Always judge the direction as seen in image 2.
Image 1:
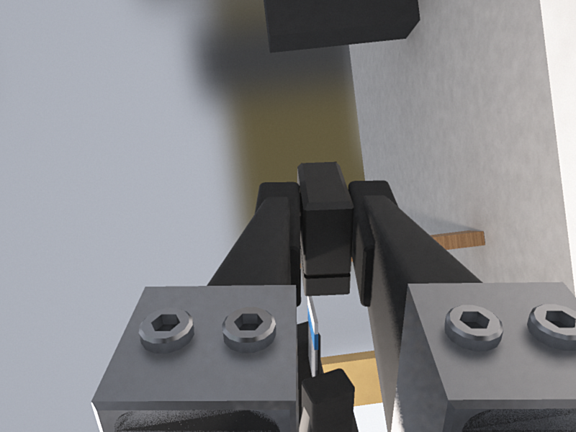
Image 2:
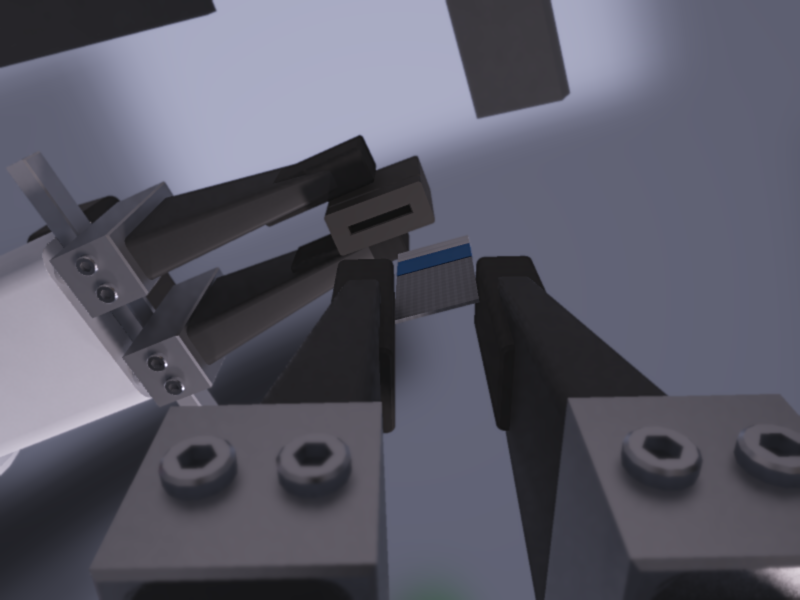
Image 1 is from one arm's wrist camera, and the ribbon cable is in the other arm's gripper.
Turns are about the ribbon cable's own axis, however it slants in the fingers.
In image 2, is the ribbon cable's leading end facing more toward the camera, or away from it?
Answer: Away

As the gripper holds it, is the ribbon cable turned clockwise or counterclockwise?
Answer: Counterclockwise
